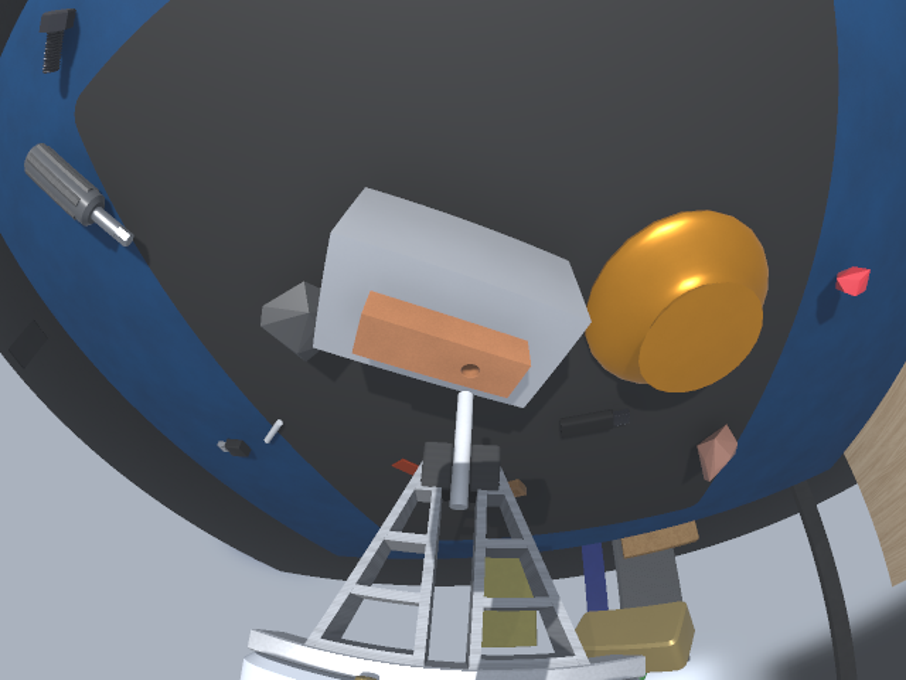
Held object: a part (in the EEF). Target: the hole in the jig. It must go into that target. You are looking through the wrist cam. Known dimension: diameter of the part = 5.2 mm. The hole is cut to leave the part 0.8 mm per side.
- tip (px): (465, 395)
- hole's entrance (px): (470, 371)
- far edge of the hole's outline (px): (470, 377)
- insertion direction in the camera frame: [0.05, -0.67, 0.74]
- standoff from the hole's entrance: 0.010 m
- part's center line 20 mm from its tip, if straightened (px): (463, 444)
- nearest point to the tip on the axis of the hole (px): (469, 392)
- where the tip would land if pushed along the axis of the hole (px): (466, 374)
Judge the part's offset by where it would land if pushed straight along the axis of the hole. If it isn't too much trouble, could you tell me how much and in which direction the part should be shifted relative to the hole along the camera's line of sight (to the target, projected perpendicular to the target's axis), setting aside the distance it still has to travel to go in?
2 mm toward the camera
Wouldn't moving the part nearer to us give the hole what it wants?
Yes
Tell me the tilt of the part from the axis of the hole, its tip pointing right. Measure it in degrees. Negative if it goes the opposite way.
1
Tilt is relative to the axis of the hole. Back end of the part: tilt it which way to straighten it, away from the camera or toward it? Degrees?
Toward the camera, 4°
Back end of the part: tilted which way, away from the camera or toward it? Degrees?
Away from the camera, 4°
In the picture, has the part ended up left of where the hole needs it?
Yes
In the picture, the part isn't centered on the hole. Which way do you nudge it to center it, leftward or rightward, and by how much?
Rightward, 1 mm
